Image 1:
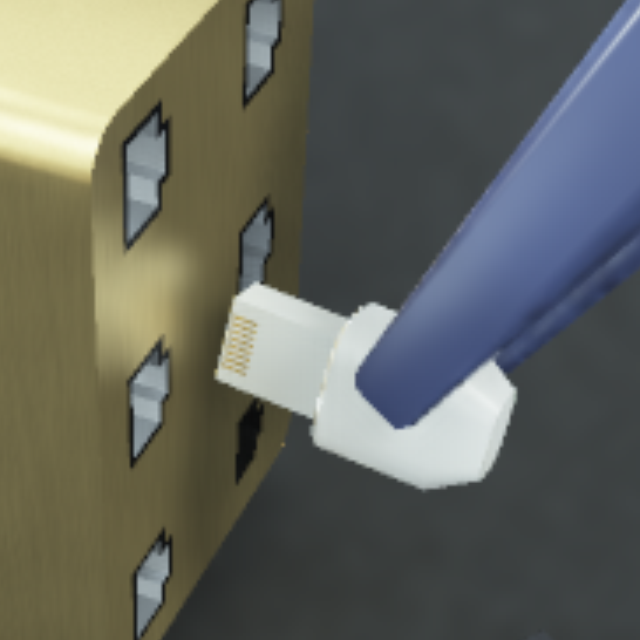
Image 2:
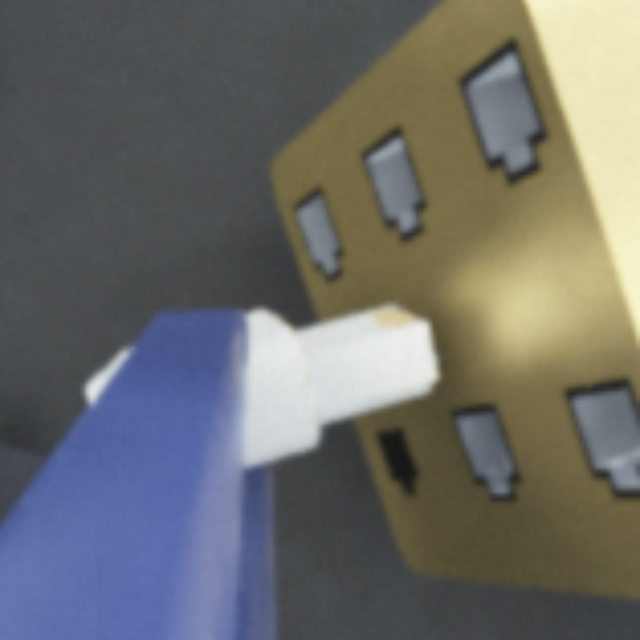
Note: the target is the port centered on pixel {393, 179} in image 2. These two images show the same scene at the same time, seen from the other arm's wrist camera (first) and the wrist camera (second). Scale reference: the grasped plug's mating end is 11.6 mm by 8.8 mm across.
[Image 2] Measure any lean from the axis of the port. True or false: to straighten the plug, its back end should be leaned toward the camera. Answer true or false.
true

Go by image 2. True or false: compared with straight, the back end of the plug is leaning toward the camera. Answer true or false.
false

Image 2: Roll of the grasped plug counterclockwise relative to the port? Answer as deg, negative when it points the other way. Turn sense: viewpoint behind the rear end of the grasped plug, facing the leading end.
-16

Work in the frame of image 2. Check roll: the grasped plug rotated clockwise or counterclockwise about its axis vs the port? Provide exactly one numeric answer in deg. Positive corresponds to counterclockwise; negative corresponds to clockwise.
-16
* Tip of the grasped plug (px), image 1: [234, 330]
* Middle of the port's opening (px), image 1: [146, 403]
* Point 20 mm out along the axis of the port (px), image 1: [298, 451]
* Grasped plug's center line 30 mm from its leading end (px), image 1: [449, 416]
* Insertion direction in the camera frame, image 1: [-0.93, -0.30, 0.23]
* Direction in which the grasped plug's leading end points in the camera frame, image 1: [-0.90, -0.38, 0.22]
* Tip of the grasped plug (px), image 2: [415, 341]
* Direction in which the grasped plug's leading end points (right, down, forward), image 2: [0.91, -0.28, 0.31]
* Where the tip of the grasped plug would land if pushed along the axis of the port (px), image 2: [443, 331]
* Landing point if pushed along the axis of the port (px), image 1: [208, 322]
